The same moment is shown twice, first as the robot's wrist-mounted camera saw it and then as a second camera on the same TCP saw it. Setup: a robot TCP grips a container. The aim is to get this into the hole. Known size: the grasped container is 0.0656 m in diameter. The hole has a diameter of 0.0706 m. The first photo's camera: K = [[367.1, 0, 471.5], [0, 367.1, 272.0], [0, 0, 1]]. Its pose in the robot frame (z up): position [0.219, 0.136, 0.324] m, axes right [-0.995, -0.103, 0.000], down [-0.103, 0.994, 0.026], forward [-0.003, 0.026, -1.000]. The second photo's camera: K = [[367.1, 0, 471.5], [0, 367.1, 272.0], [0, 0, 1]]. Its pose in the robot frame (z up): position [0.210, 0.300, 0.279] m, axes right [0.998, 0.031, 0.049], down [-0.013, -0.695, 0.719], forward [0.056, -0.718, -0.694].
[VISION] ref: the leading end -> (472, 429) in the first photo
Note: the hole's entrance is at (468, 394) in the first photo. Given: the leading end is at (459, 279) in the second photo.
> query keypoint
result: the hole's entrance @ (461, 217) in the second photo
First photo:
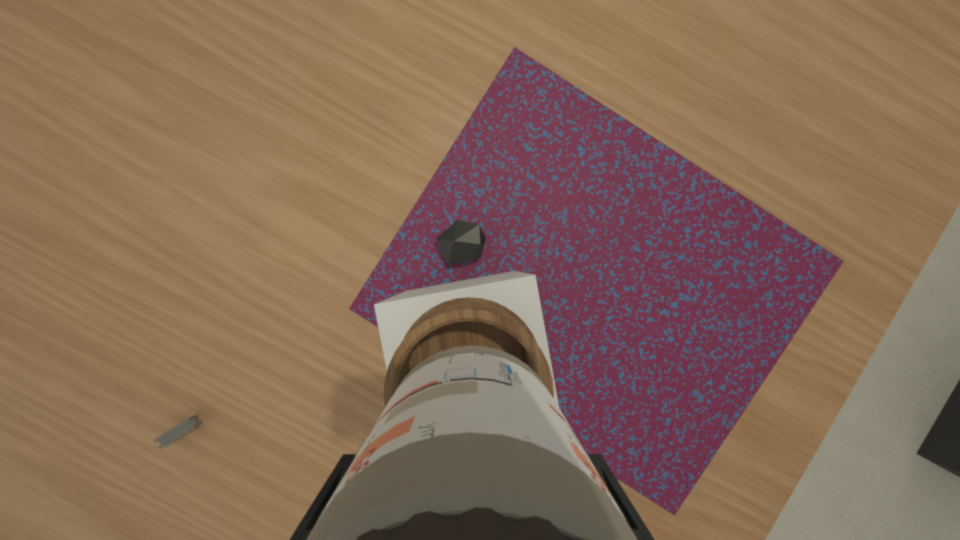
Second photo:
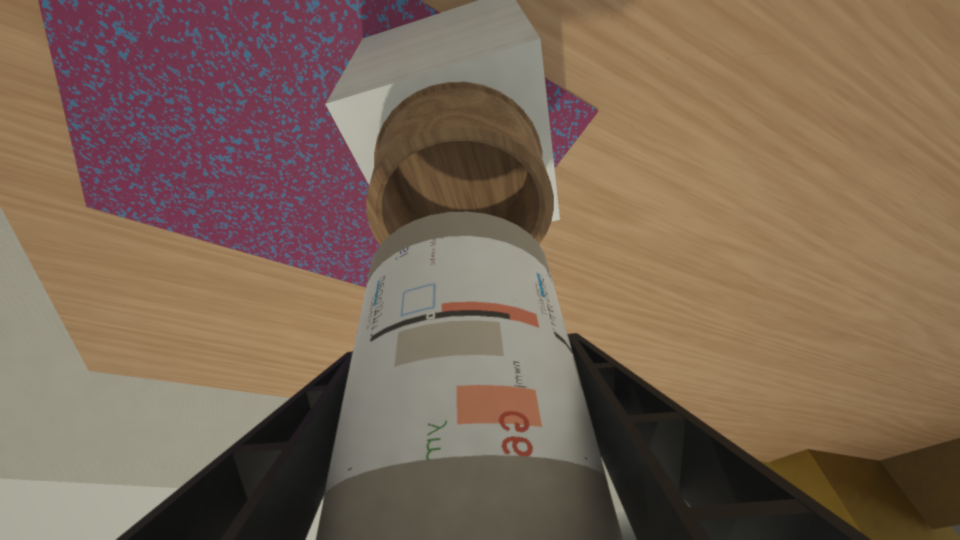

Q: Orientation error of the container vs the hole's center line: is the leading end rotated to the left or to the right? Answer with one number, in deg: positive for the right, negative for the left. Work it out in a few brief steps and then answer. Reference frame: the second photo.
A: Leading end at (459, 279)
50 mm back along its center line: (464, 409)
If it were straight, that would be at (464, 409)
The difference has a component of 0.3 px to the right
At about 3.56 px/mm, that's 0.3 / 3.56 = 0.1 mm
Its tail end leans asin(0.1 / 50) = 0° that way
So: 0
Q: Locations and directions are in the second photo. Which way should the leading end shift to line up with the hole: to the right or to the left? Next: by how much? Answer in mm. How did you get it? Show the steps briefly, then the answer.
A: Leading end at (459, 279), hole at (461, 217)
Gap along the axis ≈ 37.4 mm
Pushed straight in, it lands at (457, 218)
Its miss has a component of 3.7 px to the left
Scale that way ≈ 2.24 px/mm
Offset = 3.7 / 2.24 = 1.7 mm
So: right, 1.7 mm
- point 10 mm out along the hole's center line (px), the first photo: (468, 402)
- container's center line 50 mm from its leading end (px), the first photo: (472, 521)
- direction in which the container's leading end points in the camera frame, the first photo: [0.00, -0.03, 1.00]
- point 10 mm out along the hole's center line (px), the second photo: (462, 232)
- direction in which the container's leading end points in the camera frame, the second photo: [-0.05, -0.72, 0.69]
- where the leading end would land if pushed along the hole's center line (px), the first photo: (472, 394)
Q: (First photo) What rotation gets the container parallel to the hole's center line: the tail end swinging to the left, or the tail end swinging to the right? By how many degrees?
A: 0°
